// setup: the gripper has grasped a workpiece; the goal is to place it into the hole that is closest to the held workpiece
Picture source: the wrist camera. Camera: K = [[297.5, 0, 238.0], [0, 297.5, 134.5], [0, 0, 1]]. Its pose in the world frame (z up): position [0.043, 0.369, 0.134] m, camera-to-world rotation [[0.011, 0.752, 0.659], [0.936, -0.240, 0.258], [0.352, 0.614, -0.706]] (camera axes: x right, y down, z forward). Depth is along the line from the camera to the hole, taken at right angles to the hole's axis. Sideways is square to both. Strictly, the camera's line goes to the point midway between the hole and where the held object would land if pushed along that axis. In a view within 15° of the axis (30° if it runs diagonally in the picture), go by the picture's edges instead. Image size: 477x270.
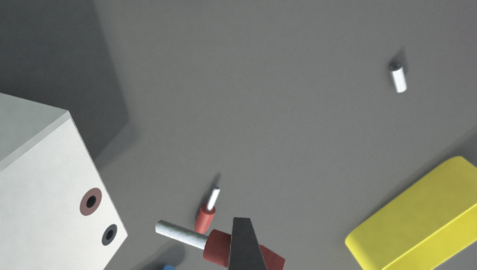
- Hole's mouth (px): (91,201)
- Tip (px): (157,225)
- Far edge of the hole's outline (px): (95,203)
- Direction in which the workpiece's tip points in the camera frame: [-0.94, -0.23, 0.27]
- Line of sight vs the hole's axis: 53°
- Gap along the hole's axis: 26 mm
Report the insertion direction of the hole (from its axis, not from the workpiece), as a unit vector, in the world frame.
[0.00, -0.75, -0.66]
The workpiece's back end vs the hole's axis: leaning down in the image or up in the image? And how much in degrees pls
0°
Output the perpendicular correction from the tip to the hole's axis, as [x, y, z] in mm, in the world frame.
[0.0, 0.0, 0.0]
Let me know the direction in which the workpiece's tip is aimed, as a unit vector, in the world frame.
[0.00, -0.75, -0.66]
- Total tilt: 0°
